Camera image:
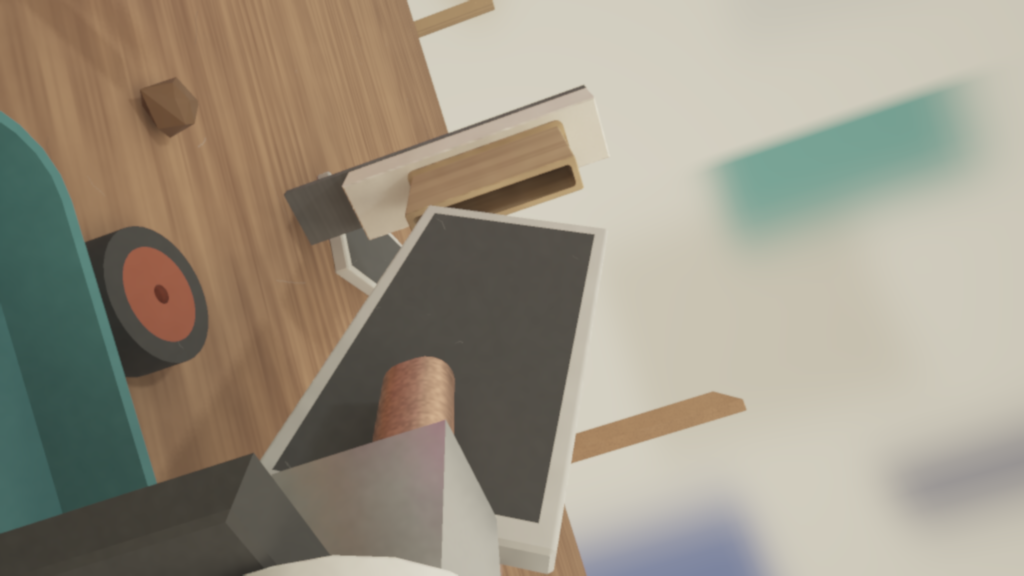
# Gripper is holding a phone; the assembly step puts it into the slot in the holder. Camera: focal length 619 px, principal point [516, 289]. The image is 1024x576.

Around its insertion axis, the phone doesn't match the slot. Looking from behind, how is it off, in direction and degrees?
Clockwise by 21°
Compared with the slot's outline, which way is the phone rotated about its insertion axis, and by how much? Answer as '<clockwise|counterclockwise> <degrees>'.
clockwise 21
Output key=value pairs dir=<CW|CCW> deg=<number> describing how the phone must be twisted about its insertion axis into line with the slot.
dir=CCW deg=21
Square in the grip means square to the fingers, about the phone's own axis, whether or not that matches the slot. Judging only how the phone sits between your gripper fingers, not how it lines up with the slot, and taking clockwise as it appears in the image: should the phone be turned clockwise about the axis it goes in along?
No
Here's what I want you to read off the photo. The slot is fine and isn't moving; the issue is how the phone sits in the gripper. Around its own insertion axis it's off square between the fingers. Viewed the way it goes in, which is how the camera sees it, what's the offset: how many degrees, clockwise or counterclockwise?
21 degrees clockwise
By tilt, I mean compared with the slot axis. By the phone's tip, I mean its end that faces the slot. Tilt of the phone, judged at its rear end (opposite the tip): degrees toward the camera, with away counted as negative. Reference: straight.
-5°
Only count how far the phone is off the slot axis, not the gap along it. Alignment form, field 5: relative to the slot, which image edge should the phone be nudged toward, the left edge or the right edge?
Left edge
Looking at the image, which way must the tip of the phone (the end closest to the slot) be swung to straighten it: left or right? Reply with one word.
left
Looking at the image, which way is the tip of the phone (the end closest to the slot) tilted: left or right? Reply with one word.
right
